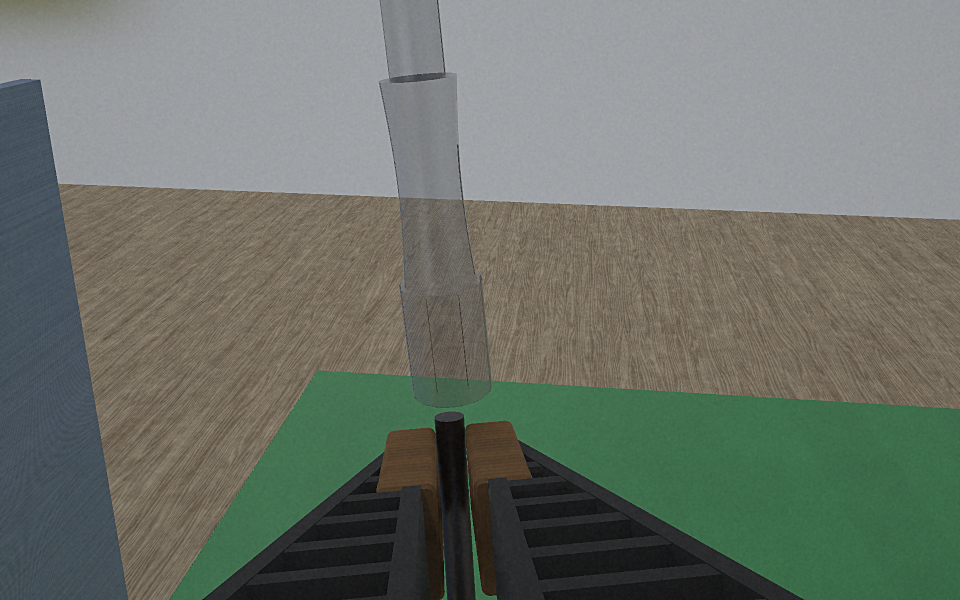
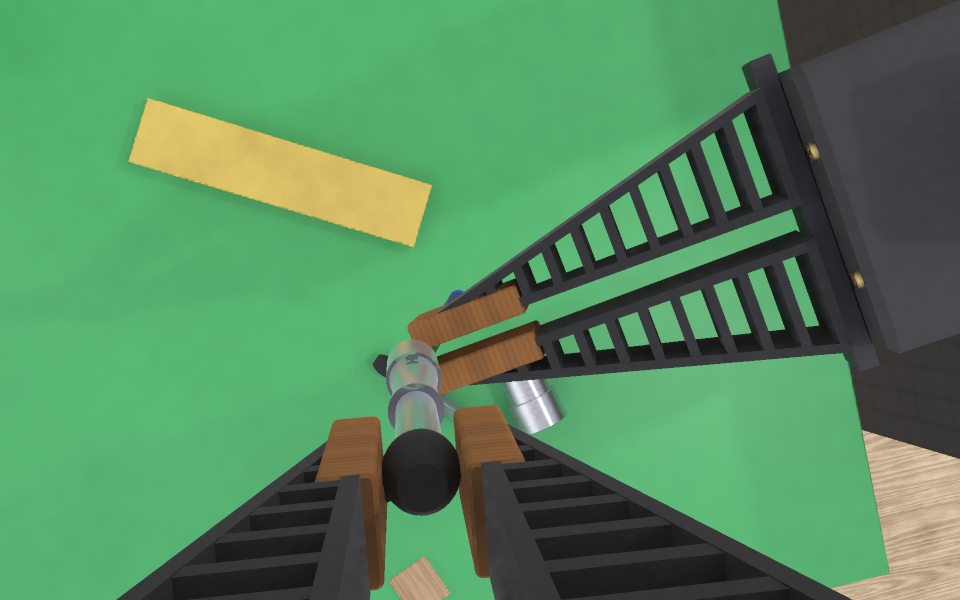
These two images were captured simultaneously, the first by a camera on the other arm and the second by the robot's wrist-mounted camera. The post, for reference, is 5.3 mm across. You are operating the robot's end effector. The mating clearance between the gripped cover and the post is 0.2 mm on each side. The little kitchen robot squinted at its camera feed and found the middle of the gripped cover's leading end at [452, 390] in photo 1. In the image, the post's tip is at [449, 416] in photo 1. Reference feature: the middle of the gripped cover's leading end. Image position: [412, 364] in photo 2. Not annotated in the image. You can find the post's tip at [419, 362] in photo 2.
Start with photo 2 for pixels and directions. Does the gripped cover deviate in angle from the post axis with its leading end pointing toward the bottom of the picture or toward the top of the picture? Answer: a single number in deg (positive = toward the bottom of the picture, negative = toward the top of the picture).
0.5

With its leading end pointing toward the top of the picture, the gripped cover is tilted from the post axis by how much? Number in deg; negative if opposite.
-0.5

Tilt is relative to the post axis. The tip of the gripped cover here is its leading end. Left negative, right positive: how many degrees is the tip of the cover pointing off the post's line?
-8.0°

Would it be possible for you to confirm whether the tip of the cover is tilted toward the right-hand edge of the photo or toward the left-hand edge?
It is tilted toward the left-hand edge.

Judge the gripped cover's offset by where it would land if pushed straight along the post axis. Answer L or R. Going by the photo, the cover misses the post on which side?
L

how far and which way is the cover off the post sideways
2 mm left
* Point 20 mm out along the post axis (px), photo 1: [441, 306]
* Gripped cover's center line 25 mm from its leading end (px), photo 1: [437, 255]
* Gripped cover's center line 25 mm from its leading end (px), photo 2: [414, 383]
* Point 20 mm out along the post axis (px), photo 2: [410, 377]
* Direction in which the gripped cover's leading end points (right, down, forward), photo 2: [-0.09, -0.11, 0.99]
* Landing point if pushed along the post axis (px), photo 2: [414, 361]
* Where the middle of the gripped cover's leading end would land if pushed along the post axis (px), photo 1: [454, 413]
